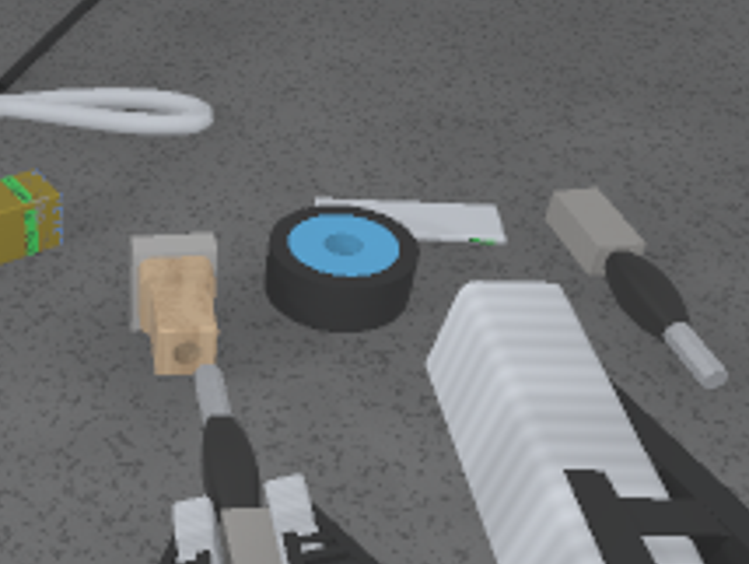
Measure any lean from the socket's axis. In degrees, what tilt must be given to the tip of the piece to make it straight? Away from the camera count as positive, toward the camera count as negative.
-2°

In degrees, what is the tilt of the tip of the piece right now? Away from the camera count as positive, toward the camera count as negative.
+2°

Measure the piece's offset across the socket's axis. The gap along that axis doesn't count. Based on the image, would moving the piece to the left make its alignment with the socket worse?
No
